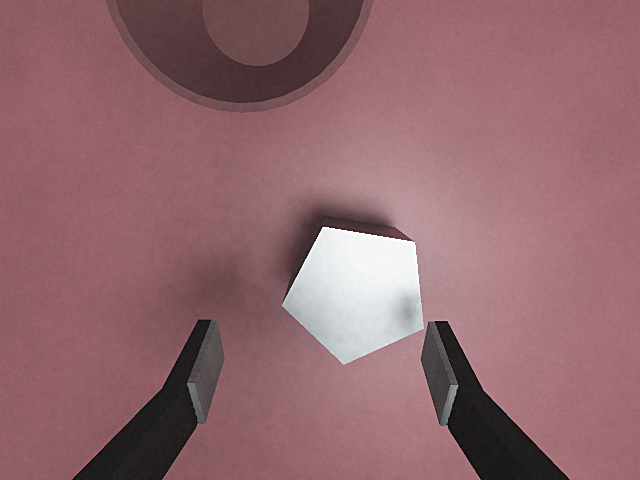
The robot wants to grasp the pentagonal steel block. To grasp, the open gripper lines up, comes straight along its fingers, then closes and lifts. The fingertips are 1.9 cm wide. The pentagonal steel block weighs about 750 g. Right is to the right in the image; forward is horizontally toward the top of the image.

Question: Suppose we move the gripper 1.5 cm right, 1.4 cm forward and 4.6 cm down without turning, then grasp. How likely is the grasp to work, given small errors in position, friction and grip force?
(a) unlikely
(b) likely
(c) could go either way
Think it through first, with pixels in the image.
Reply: Open fingertips: (277, 268) and (429, 269)
Their height above the table: 1.5 cm
Way in: clear.
The fingers overlap it by 3.1 cm from their tips.
Width at the pads: 5.9 cm
Once gripped, the pads press on it about 5° from head-on.
Weight: about 750 g
Center of mass: (353, 280)
The pads can hold that.
Answer: b

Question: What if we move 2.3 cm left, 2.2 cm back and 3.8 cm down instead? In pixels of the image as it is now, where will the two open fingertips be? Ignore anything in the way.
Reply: (197, 346) and (350, 347)
